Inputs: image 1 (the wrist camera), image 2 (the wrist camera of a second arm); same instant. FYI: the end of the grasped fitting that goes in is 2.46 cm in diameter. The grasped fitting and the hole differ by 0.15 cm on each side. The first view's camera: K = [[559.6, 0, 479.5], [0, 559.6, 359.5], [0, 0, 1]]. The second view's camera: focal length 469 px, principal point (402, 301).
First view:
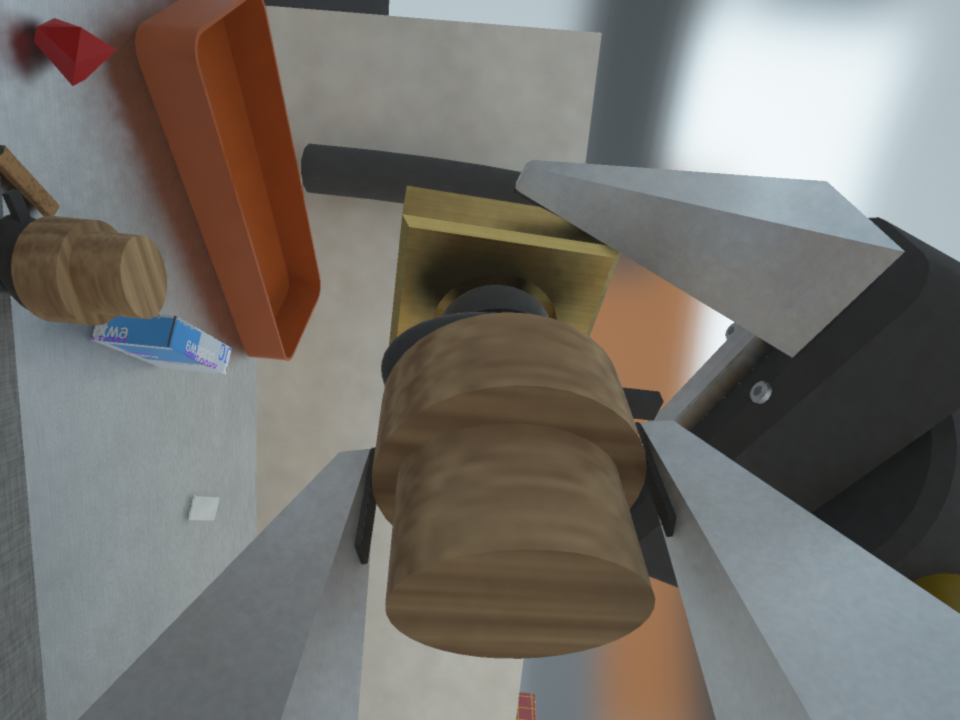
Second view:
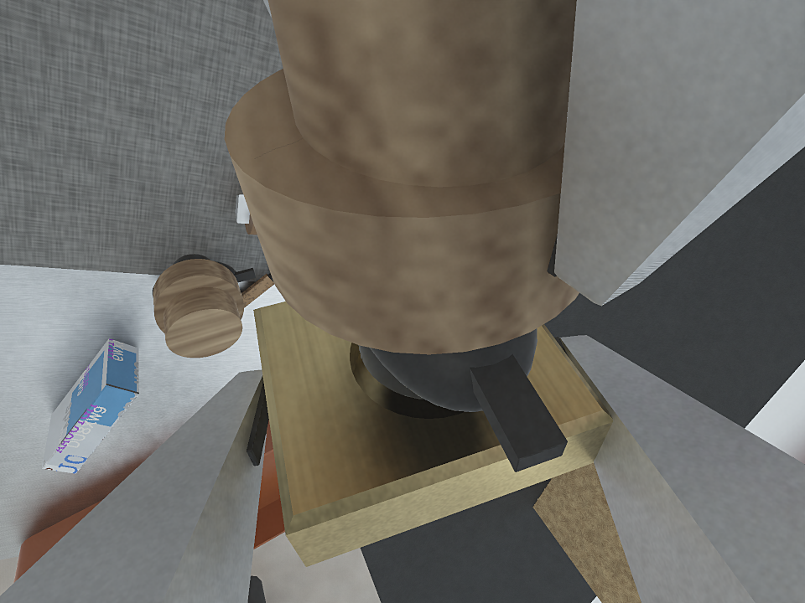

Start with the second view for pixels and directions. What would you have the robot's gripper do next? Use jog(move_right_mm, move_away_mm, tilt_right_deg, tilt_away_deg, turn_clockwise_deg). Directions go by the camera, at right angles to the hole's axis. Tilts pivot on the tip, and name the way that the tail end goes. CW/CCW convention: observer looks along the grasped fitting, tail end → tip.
jog(-0.3, -0.5, 0, 0, 0)
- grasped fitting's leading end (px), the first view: (493, 331)
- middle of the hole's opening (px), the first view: (494, 329)
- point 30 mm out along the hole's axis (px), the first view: (504, 427)
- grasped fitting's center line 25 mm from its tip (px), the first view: (501, 411)
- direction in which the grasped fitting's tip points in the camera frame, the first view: [-0.04, -0.63, 0.77]
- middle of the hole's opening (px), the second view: (428, 349)
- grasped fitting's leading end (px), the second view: (429, 341)
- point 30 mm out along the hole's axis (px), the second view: (426, 204)
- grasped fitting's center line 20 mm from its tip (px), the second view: (428, 253)
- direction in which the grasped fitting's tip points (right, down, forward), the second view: [0.05, 0.70, 0.72]
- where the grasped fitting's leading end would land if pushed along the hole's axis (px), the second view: (429, 346)
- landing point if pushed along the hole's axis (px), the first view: (493, 327)
